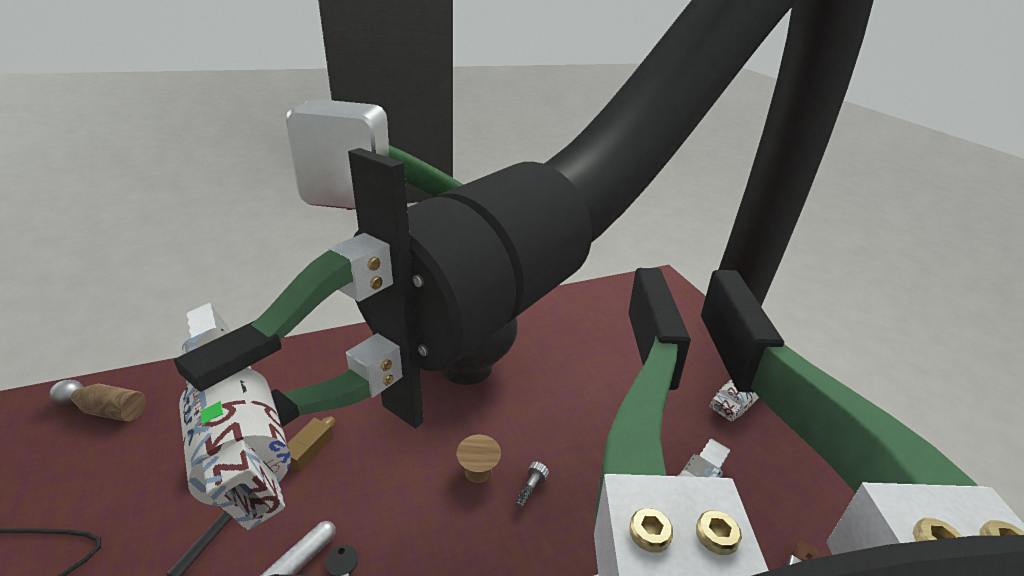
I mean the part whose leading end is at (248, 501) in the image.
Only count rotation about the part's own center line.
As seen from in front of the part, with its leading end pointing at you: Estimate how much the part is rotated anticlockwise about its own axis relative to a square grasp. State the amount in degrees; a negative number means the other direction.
14
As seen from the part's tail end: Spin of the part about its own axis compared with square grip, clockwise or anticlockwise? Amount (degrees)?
Clockwise, 14°
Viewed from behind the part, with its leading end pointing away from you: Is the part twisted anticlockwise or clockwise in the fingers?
Clockwise
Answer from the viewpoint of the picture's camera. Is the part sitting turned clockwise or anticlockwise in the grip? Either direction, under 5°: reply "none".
Anticlockwise
